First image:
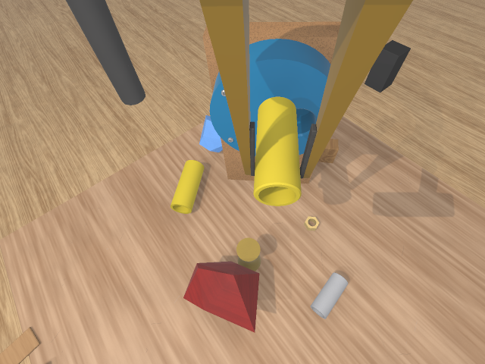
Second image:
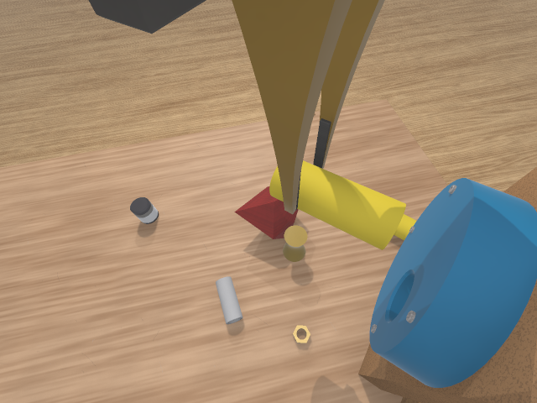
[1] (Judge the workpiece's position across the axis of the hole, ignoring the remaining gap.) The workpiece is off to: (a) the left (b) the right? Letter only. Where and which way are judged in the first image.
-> a

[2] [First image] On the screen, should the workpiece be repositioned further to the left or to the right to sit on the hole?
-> It should be repositioned further to the right.

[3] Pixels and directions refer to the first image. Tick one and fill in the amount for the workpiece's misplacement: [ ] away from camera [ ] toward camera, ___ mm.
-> Toward camera, 35 mm

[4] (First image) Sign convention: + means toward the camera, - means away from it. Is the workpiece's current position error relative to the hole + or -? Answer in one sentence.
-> The error is +.
